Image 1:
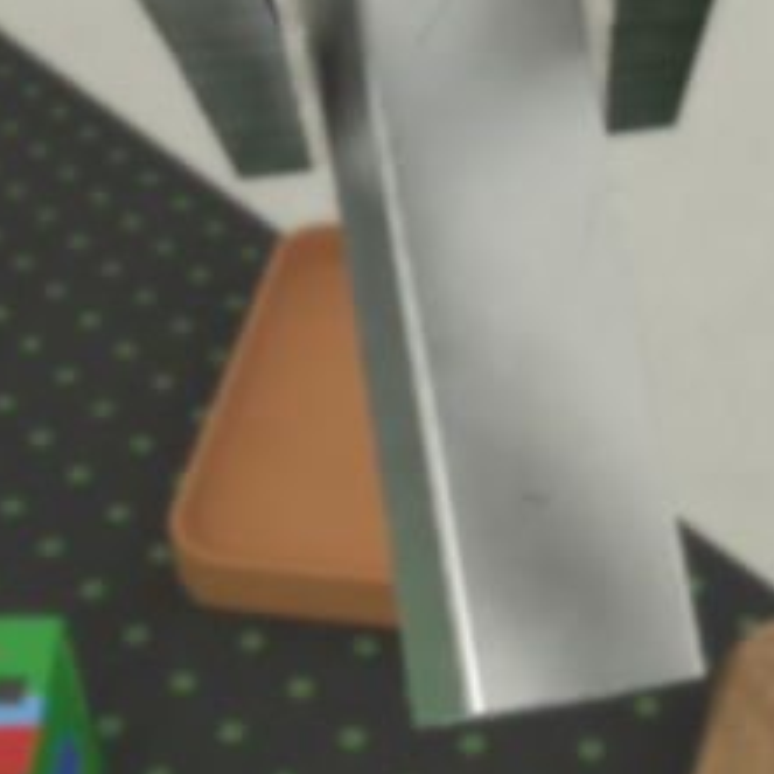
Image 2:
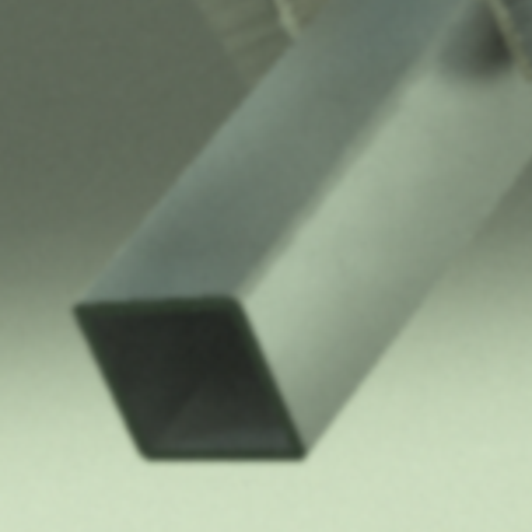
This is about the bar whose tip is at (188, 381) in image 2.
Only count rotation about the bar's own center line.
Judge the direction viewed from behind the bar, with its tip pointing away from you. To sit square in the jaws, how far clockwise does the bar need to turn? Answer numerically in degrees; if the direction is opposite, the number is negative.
15
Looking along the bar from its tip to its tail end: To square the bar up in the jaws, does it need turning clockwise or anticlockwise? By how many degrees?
Anticlockwise, 15 degrees
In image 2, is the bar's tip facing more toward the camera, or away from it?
Toward
